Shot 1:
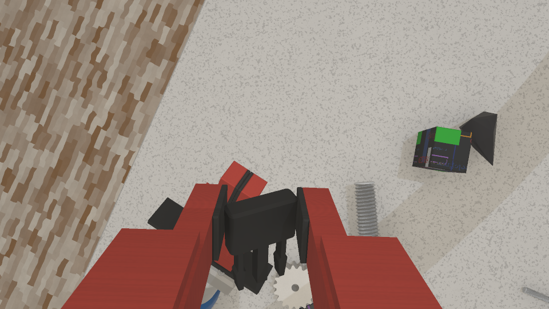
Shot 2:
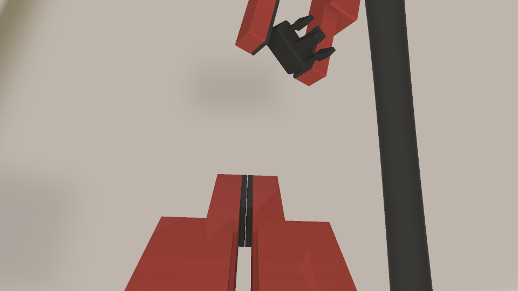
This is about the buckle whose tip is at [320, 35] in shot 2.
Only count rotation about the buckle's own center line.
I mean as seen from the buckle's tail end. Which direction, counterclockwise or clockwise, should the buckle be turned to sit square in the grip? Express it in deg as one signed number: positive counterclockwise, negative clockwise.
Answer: -25.7

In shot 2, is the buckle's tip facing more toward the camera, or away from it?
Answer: toward

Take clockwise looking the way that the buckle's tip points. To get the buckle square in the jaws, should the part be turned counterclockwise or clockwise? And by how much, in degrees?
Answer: 25.7 deg clockwise

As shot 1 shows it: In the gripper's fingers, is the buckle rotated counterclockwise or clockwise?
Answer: counterclockwise

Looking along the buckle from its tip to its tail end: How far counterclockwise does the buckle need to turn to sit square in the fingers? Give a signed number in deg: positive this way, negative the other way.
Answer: 25.7
